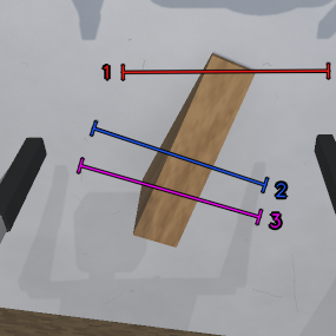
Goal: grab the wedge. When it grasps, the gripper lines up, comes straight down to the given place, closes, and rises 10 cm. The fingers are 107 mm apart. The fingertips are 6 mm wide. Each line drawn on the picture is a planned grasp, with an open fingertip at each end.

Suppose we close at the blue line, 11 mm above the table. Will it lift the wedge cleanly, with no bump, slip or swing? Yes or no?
Yes
